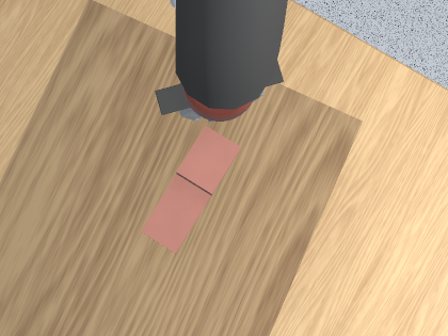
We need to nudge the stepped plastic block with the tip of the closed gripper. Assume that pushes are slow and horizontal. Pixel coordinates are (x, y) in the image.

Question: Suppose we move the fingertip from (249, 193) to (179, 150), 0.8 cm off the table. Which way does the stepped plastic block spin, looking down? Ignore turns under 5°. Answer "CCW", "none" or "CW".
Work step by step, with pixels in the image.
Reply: In the image, it goes mostly left.
The center of mass is at (196, 181).
The push's line passes above the center of mass.
Pushing left, above the center of mass, turns it counterclockwise.
Answer: CCW
